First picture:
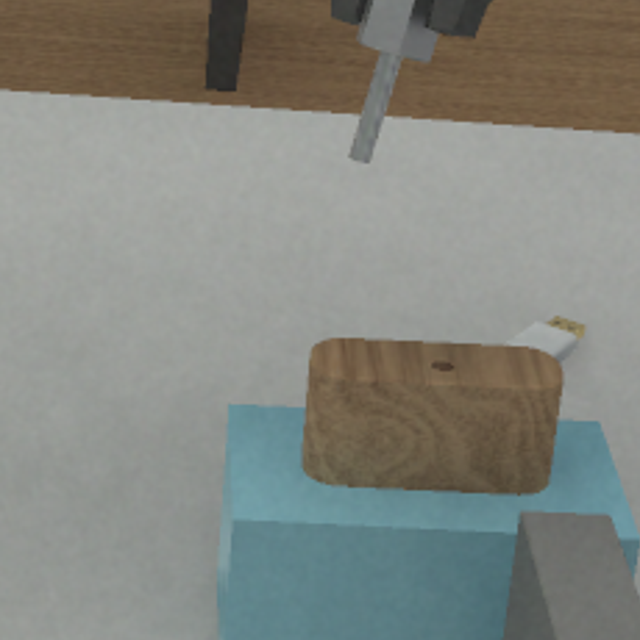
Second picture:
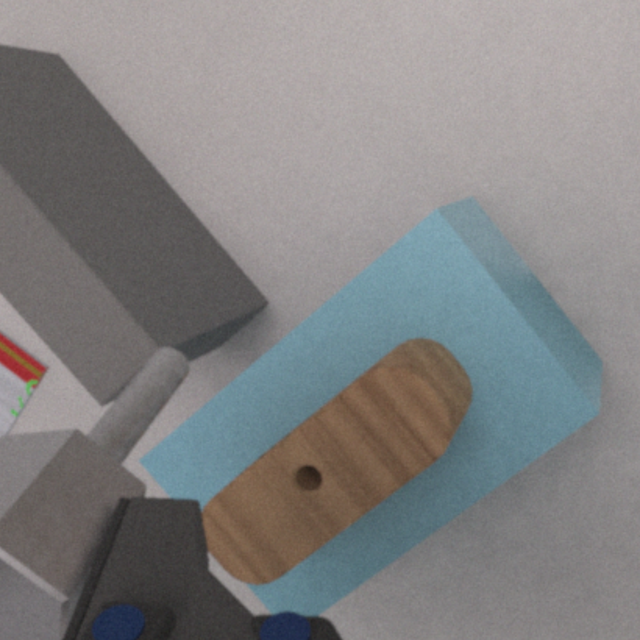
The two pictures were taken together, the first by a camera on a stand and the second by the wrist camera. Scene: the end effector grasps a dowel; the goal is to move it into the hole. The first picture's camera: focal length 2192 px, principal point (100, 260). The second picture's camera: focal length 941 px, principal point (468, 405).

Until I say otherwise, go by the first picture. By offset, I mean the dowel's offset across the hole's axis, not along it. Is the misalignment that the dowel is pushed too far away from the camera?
No
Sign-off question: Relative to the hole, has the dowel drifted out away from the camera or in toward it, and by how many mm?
In toward the camera, 33.3 mm
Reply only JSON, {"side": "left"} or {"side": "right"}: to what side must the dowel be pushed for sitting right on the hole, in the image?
{"side": "right"}
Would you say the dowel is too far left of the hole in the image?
Yes
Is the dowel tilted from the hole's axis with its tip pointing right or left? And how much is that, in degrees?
11° left
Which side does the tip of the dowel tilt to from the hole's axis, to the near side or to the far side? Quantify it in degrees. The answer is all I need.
16° to the near side
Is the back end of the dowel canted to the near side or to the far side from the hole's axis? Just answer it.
far side
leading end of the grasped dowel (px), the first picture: (359, 160)
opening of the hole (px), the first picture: (443, 364)
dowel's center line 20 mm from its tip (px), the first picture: (383, 80)
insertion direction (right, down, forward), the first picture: [-0.03, 0.91, 0.42]
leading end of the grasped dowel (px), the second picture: (171, 363)
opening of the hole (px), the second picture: (308, 479)
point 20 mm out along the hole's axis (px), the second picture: (277, 512)
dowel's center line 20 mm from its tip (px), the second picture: (103, 450)
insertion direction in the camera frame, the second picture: [0.15, -0.26, 0.95]
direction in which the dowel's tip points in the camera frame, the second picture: [0.16, -0.57, 0.81]
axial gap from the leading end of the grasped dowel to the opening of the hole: 69.4 mm
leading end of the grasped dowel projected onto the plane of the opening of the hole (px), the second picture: (320, 291)
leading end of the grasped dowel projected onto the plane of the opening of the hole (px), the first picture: (335, 412)
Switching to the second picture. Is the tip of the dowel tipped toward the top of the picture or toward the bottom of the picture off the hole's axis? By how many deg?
20° up
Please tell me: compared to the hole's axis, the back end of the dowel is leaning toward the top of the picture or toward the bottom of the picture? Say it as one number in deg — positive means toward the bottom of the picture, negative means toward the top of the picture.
20
